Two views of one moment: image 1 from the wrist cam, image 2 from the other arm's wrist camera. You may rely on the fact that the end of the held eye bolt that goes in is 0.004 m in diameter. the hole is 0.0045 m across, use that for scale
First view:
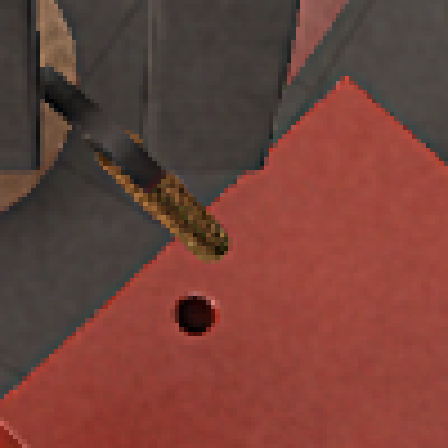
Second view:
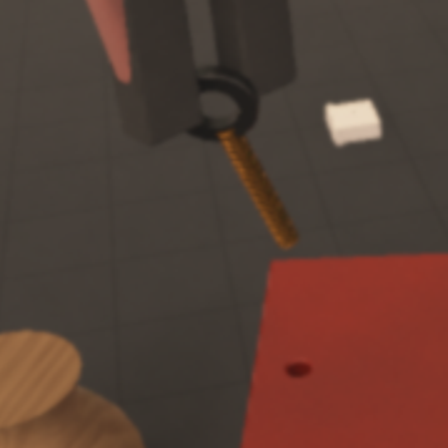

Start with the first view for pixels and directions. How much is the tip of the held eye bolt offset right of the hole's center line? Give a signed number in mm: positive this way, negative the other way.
0.2
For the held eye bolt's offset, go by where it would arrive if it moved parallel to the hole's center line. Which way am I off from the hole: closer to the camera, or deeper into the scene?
Closer to the camera.
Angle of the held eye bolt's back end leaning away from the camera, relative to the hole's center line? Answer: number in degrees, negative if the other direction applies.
-5
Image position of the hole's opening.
(195, 313)
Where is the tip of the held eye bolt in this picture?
(212, 244)
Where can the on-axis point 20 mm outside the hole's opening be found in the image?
(207, 258)
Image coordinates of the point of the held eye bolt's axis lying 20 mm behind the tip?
(146, 178)
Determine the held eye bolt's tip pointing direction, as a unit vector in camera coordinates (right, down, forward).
[0.36, 0.36, 0.86]
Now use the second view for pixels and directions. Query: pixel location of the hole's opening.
(298, 367)
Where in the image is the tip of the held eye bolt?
(288, 239)
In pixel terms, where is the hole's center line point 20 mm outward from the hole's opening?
(288, 275)
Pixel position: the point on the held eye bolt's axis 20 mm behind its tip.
(244, 159)
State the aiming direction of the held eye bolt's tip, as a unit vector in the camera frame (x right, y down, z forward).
[0.31, 0.68, 0.67]
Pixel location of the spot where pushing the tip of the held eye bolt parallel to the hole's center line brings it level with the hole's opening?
(303, 370)
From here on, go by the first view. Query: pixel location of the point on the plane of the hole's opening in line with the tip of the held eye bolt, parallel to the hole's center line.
(196, 323)
